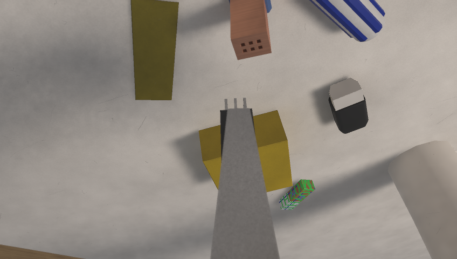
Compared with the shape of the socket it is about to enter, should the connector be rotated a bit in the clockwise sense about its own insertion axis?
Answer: No
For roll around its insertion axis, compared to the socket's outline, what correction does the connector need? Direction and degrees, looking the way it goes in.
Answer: Counterclockwise 13°
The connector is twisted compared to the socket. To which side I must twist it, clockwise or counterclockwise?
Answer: Counterclockwise
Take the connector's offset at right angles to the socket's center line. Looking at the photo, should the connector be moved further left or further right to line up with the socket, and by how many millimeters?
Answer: Further right, 8 mm
